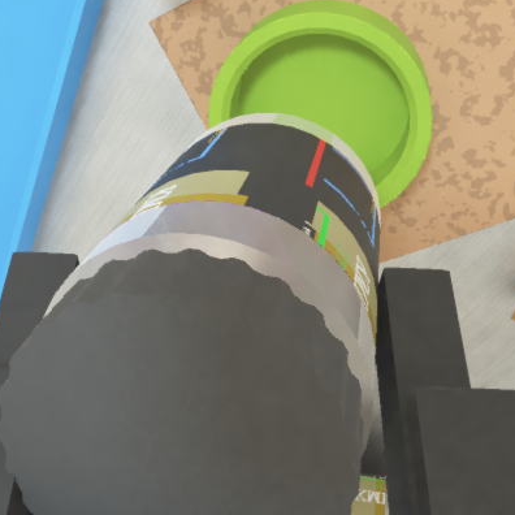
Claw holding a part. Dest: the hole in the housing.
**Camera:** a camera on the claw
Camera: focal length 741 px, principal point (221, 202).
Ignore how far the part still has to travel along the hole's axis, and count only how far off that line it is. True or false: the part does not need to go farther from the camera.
True
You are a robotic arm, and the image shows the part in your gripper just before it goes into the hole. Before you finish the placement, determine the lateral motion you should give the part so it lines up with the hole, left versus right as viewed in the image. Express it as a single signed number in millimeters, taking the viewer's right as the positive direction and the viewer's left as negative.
+4.1 mm
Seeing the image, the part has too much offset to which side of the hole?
The left
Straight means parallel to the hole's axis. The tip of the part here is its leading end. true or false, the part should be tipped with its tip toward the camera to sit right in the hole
true
